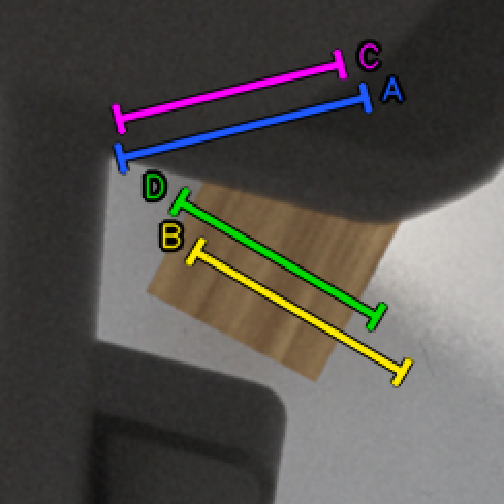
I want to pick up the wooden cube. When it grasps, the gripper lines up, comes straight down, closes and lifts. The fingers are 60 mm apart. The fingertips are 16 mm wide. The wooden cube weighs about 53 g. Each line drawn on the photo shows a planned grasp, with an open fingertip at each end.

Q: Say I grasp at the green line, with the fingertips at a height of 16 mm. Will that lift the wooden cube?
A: Yes
